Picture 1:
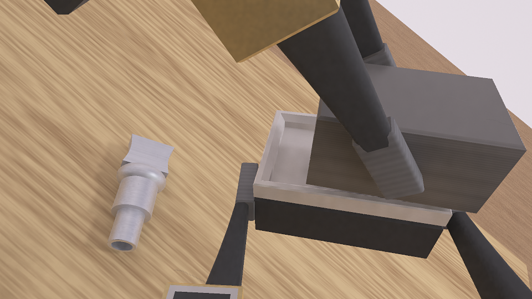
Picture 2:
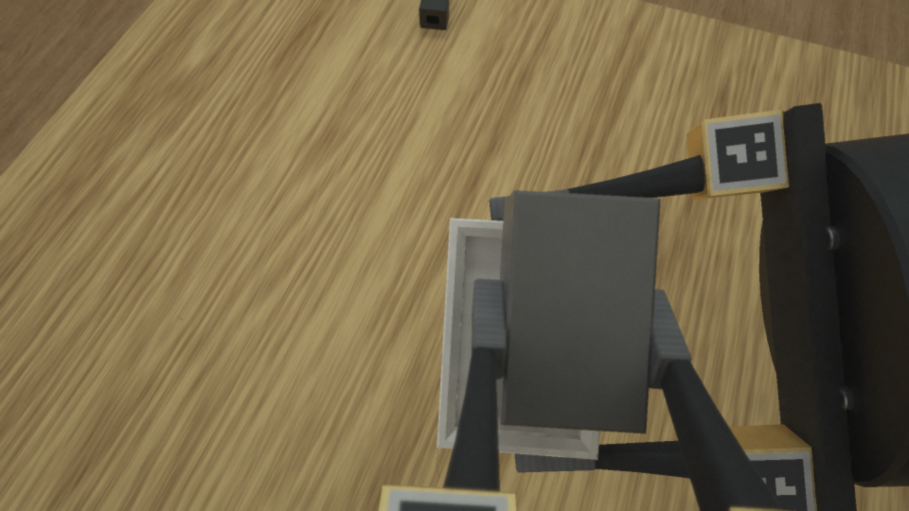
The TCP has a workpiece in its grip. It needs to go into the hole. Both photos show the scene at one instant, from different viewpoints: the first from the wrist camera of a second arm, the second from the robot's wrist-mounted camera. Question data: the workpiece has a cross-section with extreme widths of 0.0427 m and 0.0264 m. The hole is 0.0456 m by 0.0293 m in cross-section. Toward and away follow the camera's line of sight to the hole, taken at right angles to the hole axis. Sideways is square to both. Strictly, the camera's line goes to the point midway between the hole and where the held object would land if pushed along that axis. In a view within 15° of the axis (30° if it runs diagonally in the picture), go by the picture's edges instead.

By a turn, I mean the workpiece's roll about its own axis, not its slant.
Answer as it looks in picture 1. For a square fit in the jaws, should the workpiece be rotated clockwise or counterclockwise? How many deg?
0°
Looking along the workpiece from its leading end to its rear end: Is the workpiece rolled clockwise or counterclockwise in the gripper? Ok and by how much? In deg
0°
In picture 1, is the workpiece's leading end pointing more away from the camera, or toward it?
Away
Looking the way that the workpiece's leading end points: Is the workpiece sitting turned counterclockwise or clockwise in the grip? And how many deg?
0°
